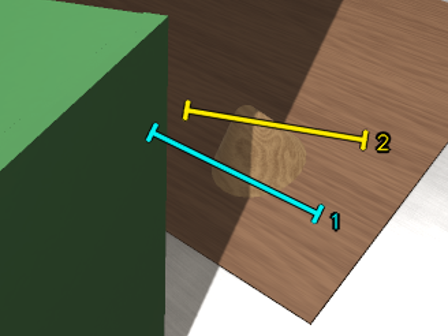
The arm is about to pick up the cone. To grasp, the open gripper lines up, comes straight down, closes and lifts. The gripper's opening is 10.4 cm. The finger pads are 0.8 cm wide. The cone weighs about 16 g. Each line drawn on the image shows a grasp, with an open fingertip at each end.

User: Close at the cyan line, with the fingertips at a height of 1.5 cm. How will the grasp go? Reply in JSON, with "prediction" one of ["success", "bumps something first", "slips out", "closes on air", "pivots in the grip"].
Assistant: {"prediction": "closes on air"}
